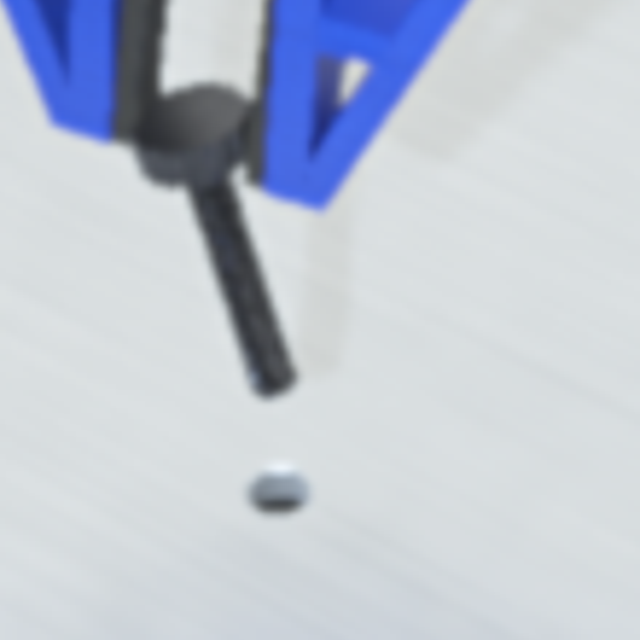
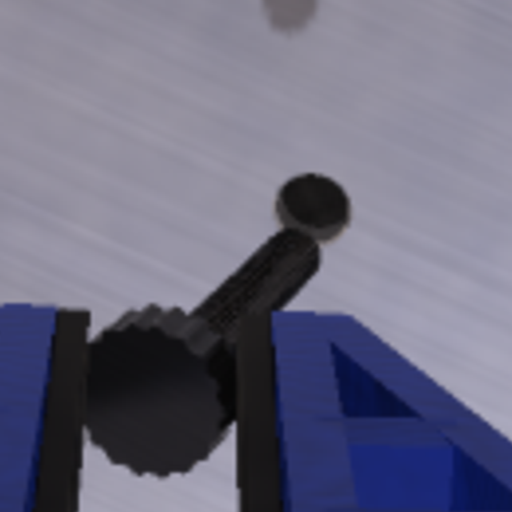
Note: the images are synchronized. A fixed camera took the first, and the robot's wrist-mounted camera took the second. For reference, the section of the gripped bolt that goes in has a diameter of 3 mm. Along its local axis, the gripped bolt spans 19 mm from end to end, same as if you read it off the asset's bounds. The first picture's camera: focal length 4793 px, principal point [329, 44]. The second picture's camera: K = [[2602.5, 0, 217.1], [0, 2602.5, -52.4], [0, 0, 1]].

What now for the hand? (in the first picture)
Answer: Tilt the gripped bolt's rear end 11 deg right and 6 deg closer to the camera, pivoting on its tip. Move the gripped bolt 0.5 mm closer to the camera. Then slide it straight in.
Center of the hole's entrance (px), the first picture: [278, 490]
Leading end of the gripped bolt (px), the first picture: [275, 385]
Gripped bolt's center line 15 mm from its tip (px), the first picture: [208, 179]
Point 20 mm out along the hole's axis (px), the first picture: [255, 232]
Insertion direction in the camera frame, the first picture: [0.06, 0.79, 0.61]
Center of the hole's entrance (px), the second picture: [312, 209]
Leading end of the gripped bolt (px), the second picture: [295, 254]
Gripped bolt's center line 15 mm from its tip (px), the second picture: [184, 364]
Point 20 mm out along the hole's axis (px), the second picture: [257, 366]
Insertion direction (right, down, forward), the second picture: [0.16, -0.26, 0.95]
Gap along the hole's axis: 7.8 mm
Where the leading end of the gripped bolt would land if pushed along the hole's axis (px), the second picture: [314, 199]
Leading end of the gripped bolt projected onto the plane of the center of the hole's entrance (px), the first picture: [284, 483]
